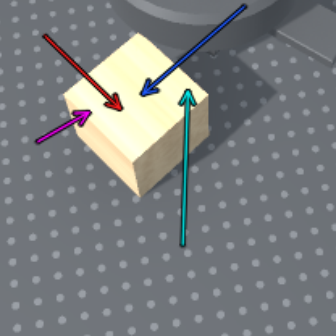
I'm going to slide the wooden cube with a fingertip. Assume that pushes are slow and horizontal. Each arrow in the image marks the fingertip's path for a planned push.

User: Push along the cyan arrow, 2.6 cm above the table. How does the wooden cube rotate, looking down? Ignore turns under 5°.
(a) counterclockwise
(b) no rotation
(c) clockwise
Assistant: a
